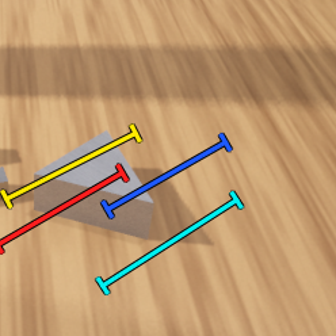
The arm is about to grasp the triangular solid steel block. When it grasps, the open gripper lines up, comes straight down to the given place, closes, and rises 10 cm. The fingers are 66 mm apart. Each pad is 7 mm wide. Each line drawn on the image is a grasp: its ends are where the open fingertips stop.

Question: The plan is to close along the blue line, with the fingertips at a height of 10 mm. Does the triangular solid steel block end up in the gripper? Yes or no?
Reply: No
